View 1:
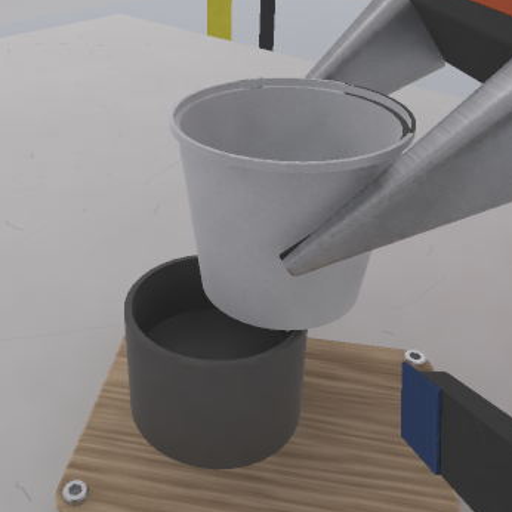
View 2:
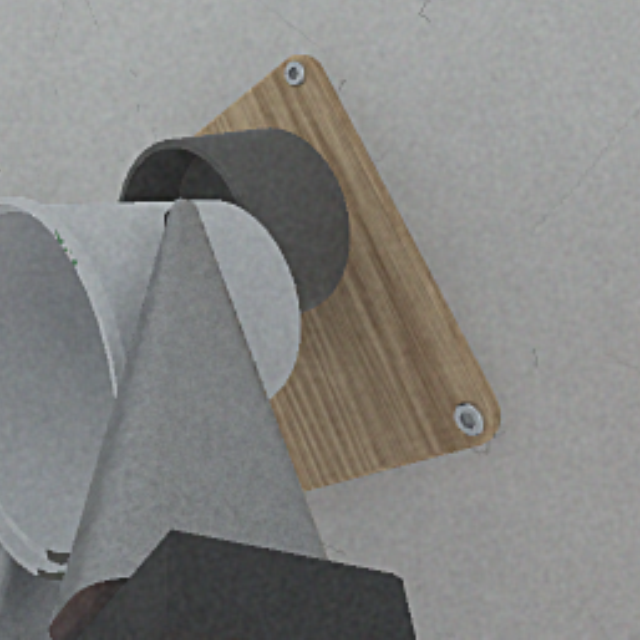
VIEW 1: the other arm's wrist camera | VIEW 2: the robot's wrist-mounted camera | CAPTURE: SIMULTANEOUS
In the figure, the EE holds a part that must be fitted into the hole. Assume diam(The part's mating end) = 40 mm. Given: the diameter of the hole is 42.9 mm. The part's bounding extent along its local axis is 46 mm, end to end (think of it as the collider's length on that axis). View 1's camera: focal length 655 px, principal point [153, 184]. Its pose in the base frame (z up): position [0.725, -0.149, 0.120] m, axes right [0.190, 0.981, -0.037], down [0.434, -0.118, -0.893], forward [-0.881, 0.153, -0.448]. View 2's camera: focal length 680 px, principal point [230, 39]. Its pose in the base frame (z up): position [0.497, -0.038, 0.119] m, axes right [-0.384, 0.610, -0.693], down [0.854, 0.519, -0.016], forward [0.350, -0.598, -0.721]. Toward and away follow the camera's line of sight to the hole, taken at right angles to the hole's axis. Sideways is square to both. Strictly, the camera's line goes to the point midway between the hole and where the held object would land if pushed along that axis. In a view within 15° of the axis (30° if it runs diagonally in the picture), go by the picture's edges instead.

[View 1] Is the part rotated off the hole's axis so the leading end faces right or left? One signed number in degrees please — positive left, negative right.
0
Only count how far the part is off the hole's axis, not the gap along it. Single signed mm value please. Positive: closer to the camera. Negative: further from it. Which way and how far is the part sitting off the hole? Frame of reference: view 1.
-7.9
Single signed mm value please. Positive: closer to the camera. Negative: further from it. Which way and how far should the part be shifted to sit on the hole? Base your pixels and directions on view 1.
7.9
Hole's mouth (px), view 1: [215, 302]
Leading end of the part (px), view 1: [278, 280]
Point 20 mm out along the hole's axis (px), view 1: [215, 235]
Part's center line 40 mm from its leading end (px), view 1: [287, 139]
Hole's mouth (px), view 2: [178, 244]
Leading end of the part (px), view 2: [223, 299]
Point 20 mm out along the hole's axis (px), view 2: [104, 264]
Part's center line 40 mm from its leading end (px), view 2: [50, 363]
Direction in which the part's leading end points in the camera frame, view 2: [0.69, 0.02, 0.72]
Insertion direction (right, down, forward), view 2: [0.69, 0.02, 0.72]
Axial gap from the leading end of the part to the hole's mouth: 2.3 mm
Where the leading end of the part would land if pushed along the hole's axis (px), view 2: [230, 296]
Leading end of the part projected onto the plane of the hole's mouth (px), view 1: [278, 288]
